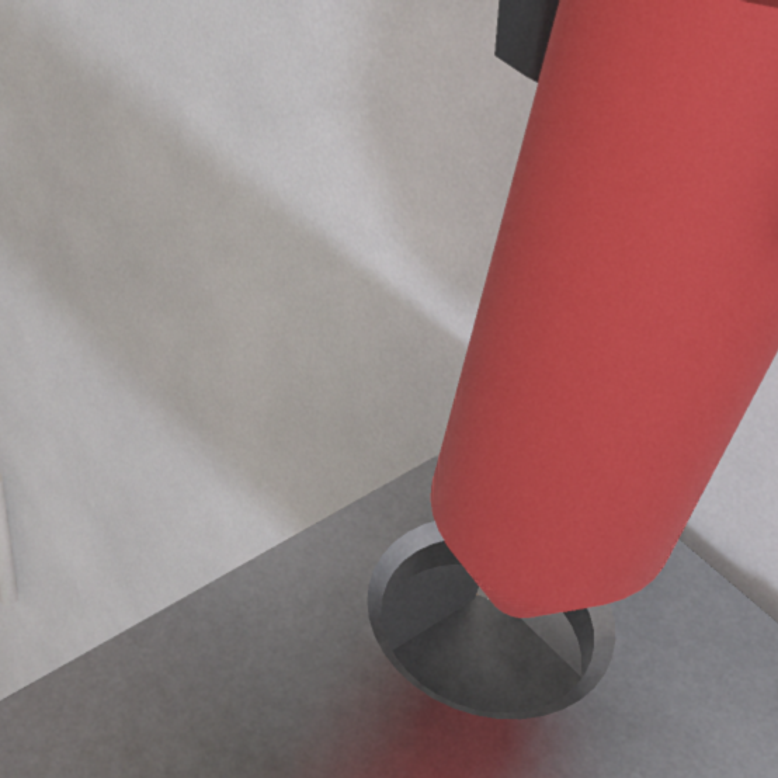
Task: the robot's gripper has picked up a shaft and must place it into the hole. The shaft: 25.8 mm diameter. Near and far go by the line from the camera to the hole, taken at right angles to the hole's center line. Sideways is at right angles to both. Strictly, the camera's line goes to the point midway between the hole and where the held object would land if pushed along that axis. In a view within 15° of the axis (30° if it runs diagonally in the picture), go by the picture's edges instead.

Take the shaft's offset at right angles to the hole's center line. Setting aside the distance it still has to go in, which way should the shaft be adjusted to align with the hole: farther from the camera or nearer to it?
Farther

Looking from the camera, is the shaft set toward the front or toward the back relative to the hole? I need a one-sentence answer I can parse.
It is set toward the front.

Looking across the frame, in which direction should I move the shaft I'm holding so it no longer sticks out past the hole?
To the left.

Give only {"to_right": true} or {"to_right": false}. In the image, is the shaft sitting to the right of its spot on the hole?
{"to_right": true}
